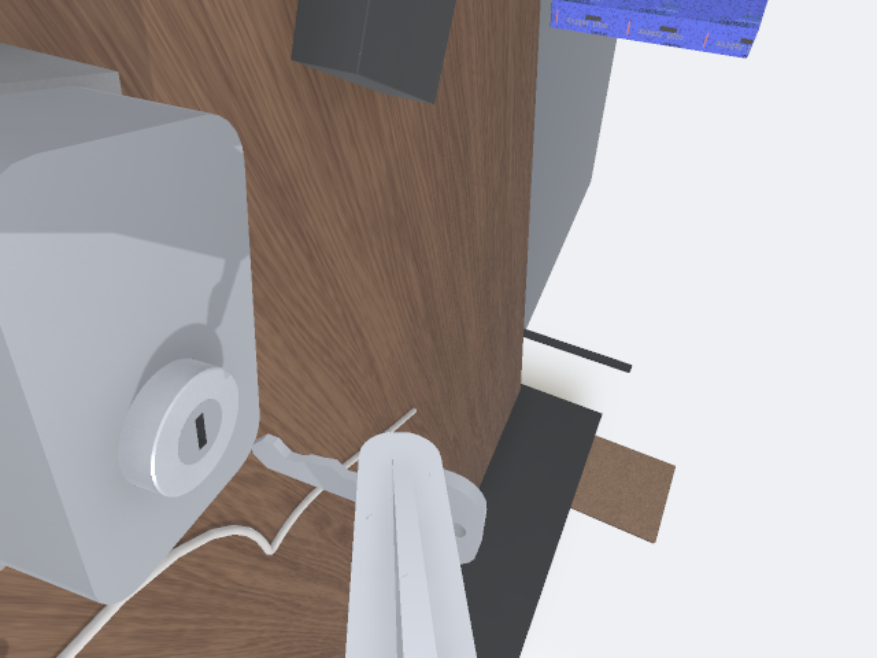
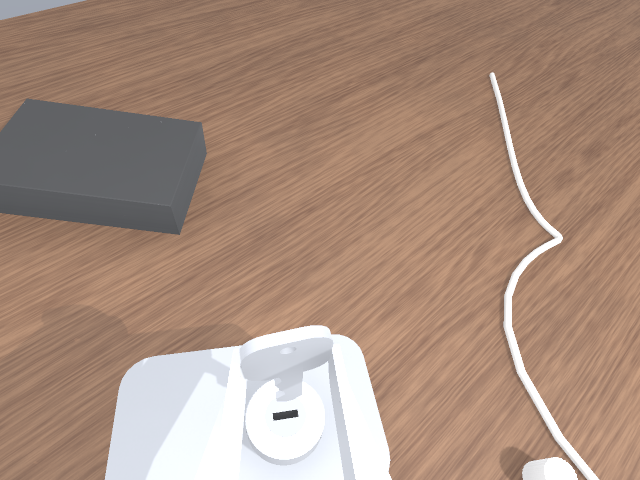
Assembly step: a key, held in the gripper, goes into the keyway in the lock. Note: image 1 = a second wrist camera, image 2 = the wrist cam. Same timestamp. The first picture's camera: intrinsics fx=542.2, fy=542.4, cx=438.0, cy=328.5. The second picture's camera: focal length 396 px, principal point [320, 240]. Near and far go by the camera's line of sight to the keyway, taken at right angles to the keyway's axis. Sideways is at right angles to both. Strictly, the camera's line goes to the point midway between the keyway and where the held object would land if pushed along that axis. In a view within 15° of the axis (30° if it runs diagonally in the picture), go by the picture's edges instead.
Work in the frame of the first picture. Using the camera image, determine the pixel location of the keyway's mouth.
[201, 431]

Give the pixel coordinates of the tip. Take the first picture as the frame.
[255, 446]

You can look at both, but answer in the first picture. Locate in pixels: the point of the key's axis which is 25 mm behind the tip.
[360, 486]

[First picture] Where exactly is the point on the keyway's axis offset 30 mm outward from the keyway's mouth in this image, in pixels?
[331, 473]

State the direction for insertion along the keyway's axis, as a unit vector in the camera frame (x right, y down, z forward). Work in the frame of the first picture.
[-0.95, -0.25, 0.17]

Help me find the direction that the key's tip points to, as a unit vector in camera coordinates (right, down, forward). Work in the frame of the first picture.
[-0.93, -0.25, 0.28]

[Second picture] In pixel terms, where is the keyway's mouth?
[285, 415]

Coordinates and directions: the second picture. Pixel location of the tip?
[288, 397]

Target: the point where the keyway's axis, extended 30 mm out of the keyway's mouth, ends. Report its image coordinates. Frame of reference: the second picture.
[287, 379]

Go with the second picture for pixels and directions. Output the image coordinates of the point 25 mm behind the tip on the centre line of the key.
[287, 372]

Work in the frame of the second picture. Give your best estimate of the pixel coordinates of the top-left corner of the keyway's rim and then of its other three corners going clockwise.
[272, 413], [297, 409], [298, 416], [273, 420]

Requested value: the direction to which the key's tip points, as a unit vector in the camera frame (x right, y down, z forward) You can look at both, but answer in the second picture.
[-0.05, 0.60, 0.80]

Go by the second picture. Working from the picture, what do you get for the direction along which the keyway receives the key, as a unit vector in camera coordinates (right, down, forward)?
[-0.09, 0.68, 0.73]

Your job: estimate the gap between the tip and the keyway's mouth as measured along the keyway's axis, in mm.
11.8

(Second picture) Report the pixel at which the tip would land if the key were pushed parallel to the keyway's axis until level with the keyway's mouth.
[287, 410]

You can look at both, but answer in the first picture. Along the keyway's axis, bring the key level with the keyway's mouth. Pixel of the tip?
[205, 430]

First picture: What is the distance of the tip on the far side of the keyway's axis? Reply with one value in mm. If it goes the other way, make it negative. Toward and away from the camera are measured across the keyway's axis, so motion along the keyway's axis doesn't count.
1.7

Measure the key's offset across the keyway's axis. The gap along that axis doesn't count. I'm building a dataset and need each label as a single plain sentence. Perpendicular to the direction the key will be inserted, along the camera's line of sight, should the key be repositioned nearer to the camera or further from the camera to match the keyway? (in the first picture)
It should be repositioned nearer to the camera.

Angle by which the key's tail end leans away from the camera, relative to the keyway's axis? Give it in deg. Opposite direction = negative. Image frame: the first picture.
-6

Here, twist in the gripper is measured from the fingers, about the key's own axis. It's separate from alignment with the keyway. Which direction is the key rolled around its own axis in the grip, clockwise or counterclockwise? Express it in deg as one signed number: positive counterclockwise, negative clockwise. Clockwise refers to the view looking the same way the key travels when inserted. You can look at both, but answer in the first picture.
10

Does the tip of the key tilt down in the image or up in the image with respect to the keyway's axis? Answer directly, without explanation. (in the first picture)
up

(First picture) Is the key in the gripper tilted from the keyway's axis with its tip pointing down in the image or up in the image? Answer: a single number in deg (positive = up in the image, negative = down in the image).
2

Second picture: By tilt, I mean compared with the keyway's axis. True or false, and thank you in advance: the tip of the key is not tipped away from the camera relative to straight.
False
